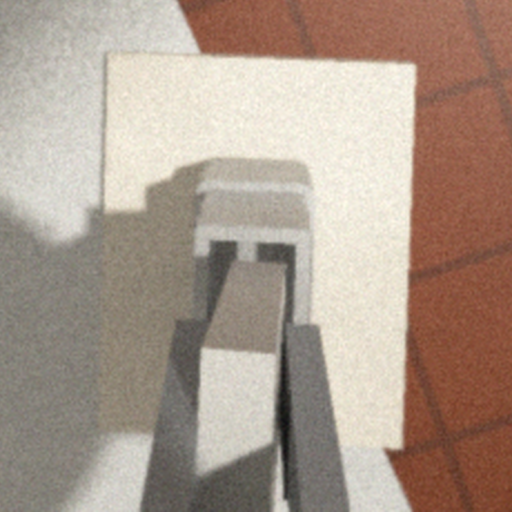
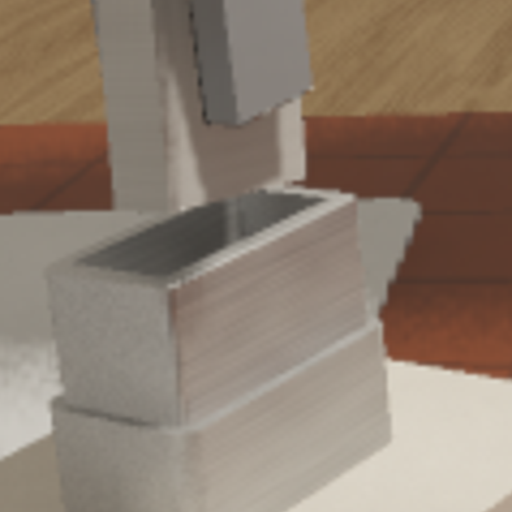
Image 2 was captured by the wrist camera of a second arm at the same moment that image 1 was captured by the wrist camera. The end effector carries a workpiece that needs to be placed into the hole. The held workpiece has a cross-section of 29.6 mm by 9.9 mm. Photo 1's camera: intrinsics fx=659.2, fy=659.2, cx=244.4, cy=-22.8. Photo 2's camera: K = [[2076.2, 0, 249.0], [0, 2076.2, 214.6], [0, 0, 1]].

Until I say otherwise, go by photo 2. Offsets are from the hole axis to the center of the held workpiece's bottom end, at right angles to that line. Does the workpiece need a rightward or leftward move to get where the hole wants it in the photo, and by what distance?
Leftward, 1.8 mm
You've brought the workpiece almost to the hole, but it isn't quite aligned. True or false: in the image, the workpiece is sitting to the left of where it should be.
False
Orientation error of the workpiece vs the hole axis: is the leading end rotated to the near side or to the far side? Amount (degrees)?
near side, 8°
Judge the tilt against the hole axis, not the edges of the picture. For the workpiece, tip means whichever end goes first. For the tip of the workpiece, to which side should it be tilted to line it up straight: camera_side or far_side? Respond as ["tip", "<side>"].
["tip", "far_side"]
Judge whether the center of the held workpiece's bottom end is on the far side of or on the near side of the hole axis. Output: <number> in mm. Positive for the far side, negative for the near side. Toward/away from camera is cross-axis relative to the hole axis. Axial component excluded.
0.0
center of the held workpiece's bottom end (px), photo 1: (256, 344)
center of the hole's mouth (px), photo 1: (249, 335)
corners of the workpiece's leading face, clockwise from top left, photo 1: (233, 259), (285, 263), (280, 432), (226, 426)
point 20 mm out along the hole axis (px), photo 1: (246, 404)
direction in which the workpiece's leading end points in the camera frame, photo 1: [0.10, 0.11, 0.99]
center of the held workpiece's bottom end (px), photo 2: (213, 194)
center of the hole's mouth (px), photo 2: (204, 229)
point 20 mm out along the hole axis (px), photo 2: (187, 90)
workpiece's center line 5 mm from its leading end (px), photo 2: (210, 158)
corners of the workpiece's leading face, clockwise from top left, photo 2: (114, 210), (253, 176), (306, 178), (169, 213)
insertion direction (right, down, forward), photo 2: [0.11, 0.95, 0.29]
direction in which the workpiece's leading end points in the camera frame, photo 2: [0.08, 0.98, 0.16]
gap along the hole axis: 5.0 mm
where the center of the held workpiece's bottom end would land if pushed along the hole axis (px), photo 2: (217, 228)
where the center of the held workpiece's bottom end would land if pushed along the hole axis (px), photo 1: (257, 329)
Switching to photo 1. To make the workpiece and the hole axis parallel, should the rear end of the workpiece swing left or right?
right
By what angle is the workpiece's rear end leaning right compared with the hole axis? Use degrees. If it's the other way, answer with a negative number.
-4
